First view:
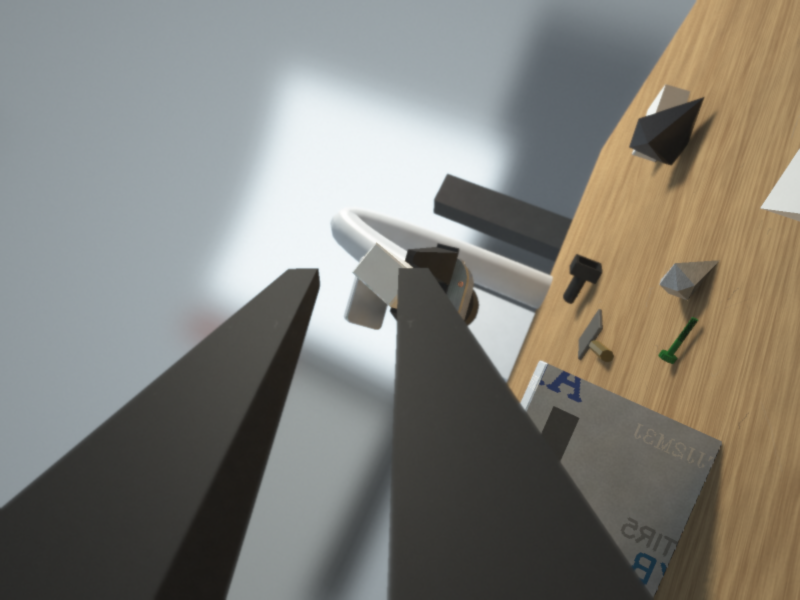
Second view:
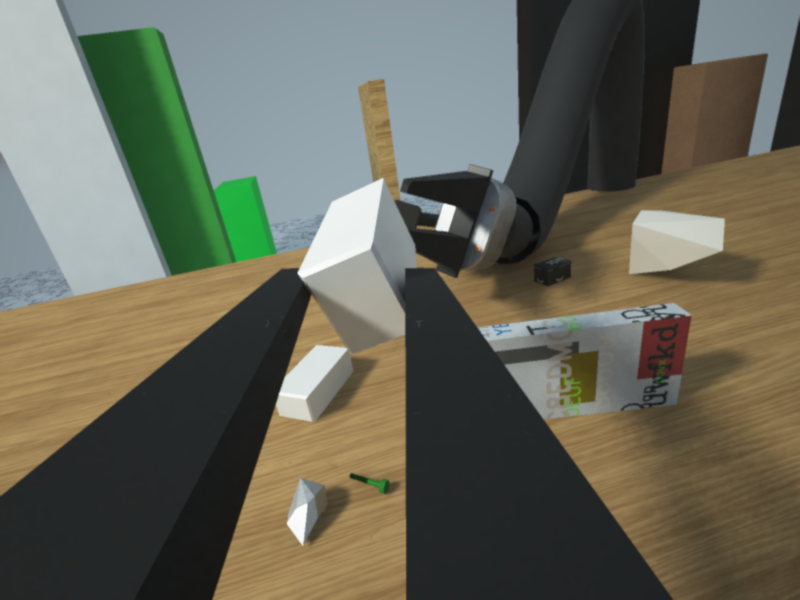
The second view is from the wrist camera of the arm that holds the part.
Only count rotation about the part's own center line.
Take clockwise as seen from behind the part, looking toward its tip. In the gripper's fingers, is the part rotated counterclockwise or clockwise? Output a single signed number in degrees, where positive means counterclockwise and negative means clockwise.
24.2
